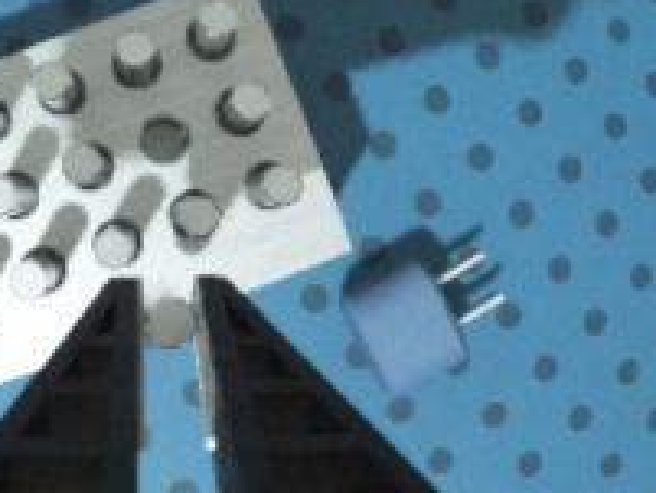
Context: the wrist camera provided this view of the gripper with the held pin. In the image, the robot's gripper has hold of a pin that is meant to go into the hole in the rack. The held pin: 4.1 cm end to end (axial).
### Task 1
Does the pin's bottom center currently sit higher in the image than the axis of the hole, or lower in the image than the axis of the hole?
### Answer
Lower
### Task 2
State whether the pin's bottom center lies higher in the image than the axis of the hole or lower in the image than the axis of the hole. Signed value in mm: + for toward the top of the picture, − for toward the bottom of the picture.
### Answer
-31.1
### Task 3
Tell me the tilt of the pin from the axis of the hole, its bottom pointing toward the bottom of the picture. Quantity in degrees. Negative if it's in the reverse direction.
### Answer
2
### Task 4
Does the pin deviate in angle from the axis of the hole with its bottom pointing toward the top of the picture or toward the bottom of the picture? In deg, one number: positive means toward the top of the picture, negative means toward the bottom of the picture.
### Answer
-2
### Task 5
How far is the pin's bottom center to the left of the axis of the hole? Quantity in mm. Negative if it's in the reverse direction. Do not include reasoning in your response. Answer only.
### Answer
0.8
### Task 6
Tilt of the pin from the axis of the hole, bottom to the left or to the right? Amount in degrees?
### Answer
Left, 1 degree
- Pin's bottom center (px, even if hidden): (162, 297)
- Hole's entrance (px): (165, 139)
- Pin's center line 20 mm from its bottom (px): (166, 308)
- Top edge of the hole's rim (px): (164, 116)
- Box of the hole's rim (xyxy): [142, 116, 187, 161]
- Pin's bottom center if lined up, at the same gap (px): (166, 132)
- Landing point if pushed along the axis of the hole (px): (161, 287)
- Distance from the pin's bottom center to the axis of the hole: 31.1 mm
